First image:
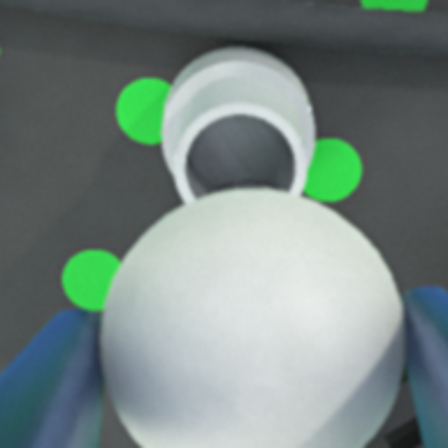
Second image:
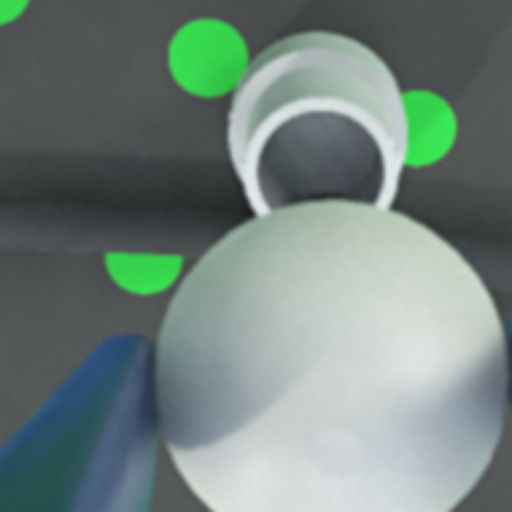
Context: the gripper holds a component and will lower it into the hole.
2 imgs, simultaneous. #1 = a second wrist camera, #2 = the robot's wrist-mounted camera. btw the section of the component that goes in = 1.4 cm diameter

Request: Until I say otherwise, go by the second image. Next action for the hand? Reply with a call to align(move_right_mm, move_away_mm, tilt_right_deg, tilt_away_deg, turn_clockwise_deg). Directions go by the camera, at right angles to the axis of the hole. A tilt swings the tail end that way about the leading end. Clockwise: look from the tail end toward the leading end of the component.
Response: align(0.0, -0.2, 0, 0, 0)

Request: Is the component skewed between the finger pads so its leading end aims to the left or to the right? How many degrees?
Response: 0°
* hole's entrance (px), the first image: (240, 168)
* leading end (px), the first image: (244, 236)
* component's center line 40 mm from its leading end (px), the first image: (256, 378)
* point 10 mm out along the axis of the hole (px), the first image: (242, 191)
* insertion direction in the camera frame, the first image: [-0.07, -0.39, 0.92]
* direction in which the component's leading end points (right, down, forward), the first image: [-0.07, -0.39, 0.92]
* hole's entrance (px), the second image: (321, 172)
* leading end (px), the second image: (326, 254)
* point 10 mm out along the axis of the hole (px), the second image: (322, 199)
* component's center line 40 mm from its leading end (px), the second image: (334, 420)
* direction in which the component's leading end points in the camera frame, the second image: [-0.06, -0.39, 0.92]
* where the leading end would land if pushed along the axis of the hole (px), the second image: (321, 174)
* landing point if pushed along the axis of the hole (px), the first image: (240, 167)
